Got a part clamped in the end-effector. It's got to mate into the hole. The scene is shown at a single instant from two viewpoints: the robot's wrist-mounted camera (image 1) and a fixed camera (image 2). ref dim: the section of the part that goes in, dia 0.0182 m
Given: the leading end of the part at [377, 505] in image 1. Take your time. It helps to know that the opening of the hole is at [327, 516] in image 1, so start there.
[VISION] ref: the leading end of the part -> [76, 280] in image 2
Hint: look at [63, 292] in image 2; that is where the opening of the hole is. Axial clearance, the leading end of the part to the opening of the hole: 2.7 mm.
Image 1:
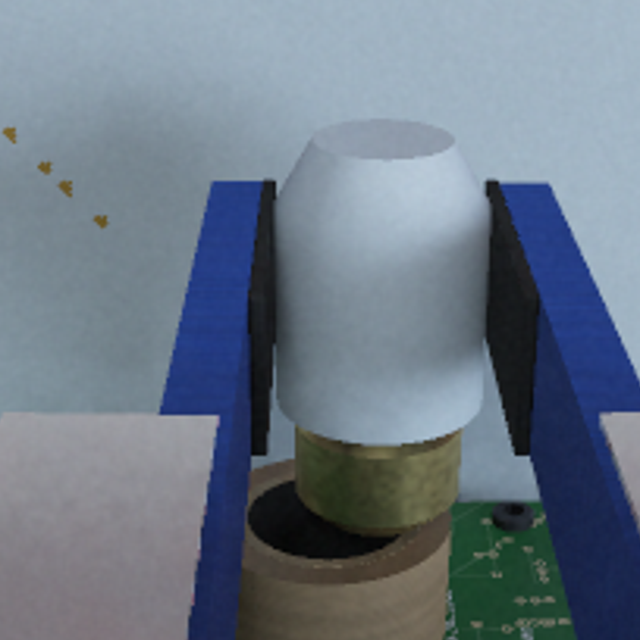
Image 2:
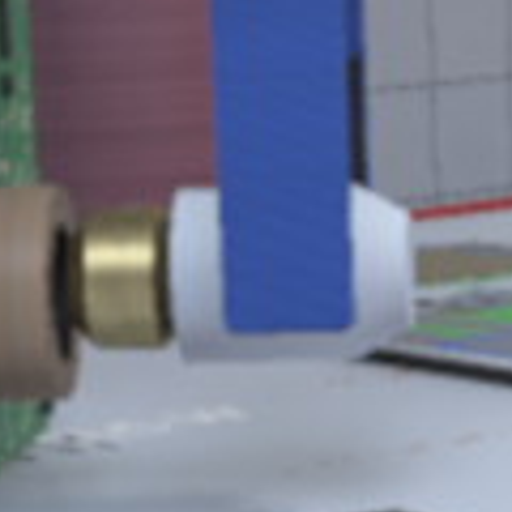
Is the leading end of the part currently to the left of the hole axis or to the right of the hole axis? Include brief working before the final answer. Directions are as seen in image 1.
Leading end at [377, 505], hole at [327, 516]
Gap along the axis ≈ 2.7 mm
Pushed straight in, it lands at [376, 526]
Its miss has a component of 49.1 px to the right
Scale that way ≈ 8.81 px/mm
Offset = 49.1 / 8.81 = 5.6 mm
Answer: Right
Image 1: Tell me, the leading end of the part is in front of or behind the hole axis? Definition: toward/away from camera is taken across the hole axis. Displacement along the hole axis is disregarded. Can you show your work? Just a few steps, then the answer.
Image 1: leading end at [377, 505], hole at [327, 516]
Image 2: leading end at [76, 280], hole at [63, 292]
Let g be the gap along the axis, d the offset away from image 1's camera, and s the offset to the right in image 1
s ≈ 5.6 mm
In image 1 it looks 1.2 mm out along the axis: 0.85 g + 0.53 d - 0.01 s = 1.2
In image 2 it looks -1.5 mm across the axis (down is positive): 1.0 d + 0.09 s = -1.5
Solving: g = 2.7 mm, d = -2.0 mm
Answer: In front
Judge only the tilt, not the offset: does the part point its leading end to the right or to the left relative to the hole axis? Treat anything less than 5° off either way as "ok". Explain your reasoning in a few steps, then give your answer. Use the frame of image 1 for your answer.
Leading end at [377, 505]
30 mm back along its center line: [381, 257]
If it were straight, that would be at [381, 257]
The difference has a component of 0.0 px to the right
At about 9.67 px/mm, that's 0.0 / 9.67 = 0.0 mm
Its back end leans asin(0.0 / 30) = 0° that way
Answer: ok
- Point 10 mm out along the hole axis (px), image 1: [327, 440]
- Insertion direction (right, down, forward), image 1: [0.00, 0.93, 0.35]
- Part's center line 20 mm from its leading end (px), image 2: [230, 275]
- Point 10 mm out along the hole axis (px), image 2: [139, 290]
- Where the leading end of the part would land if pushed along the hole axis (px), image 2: [55, 281]
